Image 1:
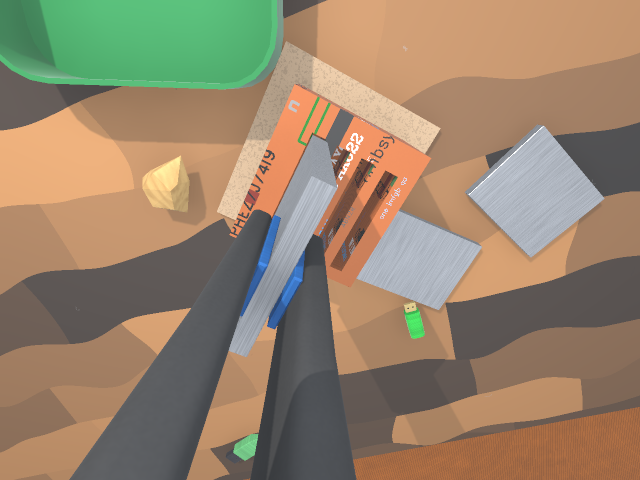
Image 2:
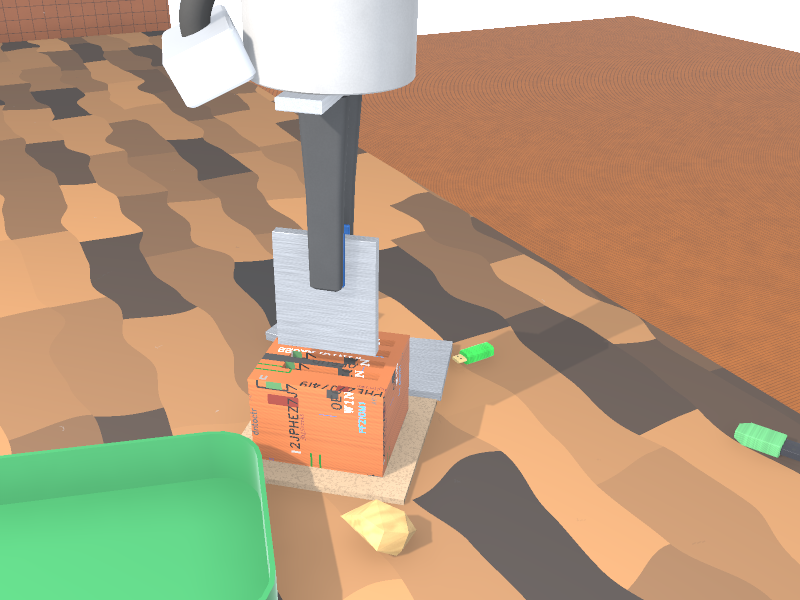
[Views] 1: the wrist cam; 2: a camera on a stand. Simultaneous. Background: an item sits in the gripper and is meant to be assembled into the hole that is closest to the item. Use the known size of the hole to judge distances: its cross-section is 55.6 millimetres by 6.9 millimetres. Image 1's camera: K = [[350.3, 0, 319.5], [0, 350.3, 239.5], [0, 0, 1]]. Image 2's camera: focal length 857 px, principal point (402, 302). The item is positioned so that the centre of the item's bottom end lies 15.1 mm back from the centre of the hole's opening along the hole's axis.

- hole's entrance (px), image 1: (292, 190)
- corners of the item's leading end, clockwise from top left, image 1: (312, 134), (327, 142), (272, 252), (259, 247)
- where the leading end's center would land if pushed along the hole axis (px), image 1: (293, 188)
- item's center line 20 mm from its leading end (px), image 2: (327, 315)

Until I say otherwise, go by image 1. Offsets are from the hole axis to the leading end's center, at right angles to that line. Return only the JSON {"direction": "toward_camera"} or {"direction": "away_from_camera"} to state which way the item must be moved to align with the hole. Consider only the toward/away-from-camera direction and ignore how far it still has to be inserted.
{"direction": "away_from_camera"}

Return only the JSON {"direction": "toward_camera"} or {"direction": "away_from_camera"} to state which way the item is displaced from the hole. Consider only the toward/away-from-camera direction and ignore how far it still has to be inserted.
{"direction": "toward_camera"}
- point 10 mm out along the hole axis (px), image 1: (291, 197)
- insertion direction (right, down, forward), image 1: [-0.01, -0.41, 0.91]
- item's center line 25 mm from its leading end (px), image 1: (287, 218)
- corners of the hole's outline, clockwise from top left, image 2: (285, 361), (380, 373), (377, 380), (281, 367)
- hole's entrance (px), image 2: (330, 370)
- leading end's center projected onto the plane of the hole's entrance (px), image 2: (328, 370)
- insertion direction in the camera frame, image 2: [-0.01, 0.89, 0.46]

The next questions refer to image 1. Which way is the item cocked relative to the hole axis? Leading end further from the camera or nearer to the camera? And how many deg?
0°
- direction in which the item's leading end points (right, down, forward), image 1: [-0.01, -0.41, 0.91]

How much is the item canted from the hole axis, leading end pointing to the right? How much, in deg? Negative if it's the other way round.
0
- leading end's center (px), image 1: (291, 198)
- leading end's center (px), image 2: (327, 347)

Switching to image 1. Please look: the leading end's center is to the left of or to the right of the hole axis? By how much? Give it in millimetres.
0.1 mm right
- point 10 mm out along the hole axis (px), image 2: (330, 355)

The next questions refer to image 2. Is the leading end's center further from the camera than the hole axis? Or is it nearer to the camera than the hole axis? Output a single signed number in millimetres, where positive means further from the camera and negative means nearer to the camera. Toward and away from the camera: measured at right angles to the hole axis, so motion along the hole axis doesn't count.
0.2

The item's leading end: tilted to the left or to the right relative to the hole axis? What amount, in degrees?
0°
